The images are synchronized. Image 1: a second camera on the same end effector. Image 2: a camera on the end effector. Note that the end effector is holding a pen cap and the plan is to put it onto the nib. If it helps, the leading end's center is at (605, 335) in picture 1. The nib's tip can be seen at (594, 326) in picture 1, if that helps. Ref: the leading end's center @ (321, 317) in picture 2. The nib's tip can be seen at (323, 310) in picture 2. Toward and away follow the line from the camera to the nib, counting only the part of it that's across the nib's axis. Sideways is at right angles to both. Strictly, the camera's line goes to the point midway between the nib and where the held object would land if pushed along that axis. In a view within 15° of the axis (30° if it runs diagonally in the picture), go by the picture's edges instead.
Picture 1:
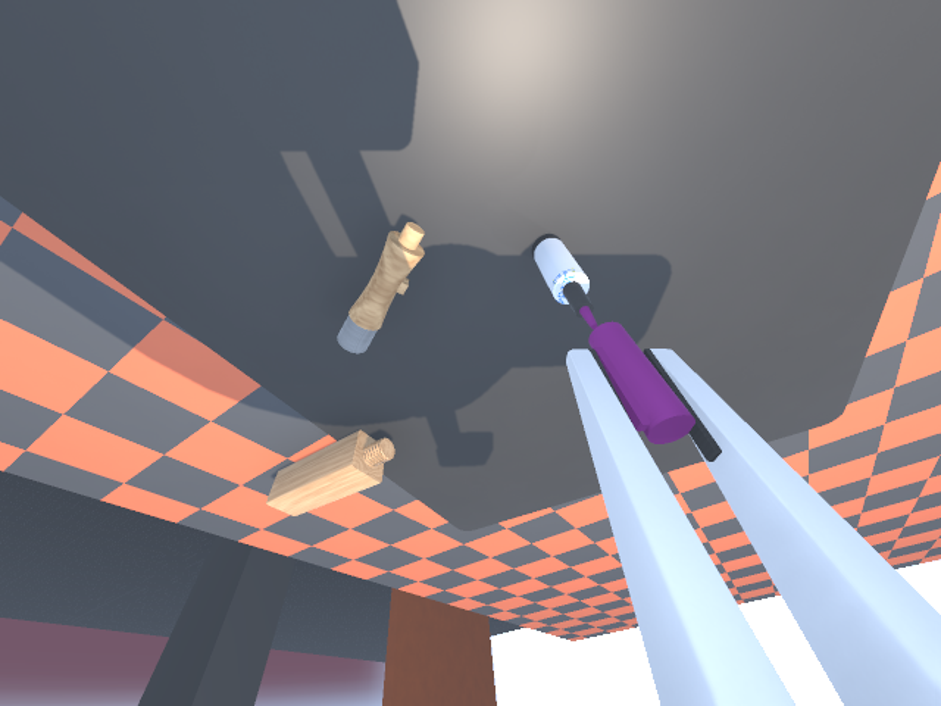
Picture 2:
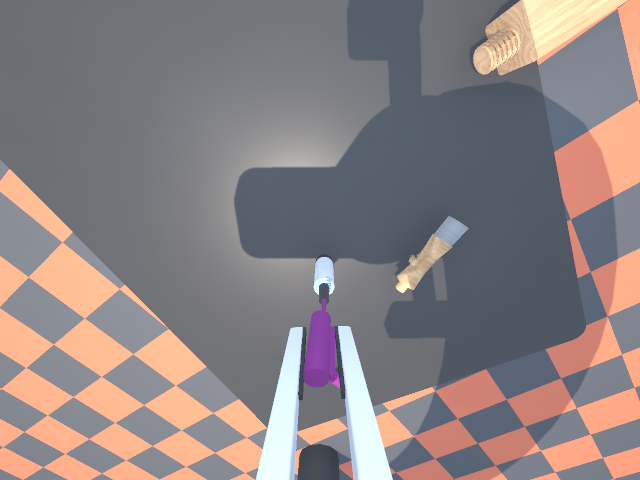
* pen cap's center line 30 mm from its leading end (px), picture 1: (654, 405)
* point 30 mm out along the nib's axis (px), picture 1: (634, 391)
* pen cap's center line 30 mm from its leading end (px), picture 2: (317, 362)
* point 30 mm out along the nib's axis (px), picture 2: (323, 352)
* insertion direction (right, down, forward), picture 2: [0.02, -0.37, 0.93]
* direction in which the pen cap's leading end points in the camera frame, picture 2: [0.06, -0.36, 0.93]
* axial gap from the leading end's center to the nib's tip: 6 mm
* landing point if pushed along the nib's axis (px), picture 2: (321, 311)
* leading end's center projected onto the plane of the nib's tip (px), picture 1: (599, 325)
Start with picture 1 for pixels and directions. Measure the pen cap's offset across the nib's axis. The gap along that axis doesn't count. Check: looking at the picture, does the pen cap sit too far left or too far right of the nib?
Too far right
